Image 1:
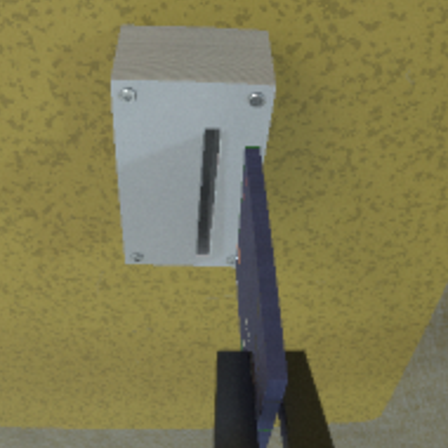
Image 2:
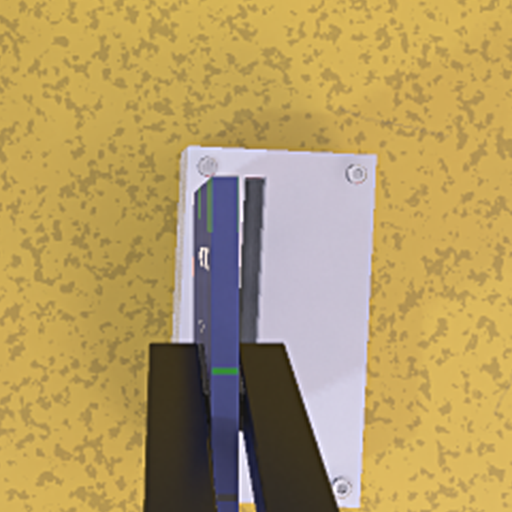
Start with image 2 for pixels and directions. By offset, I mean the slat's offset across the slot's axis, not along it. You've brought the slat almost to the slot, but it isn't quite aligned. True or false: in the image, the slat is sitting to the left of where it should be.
True

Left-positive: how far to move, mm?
-14 mm

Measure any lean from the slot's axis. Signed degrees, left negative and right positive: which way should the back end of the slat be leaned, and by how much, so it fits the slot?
+2°

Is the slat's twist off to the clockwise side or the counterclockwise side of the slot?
counterclockwise

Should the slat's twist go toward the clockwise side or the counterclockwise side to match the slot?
clockwise

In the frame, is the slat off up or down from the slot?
down

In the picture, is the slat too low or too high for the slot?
It's too low in the picture.
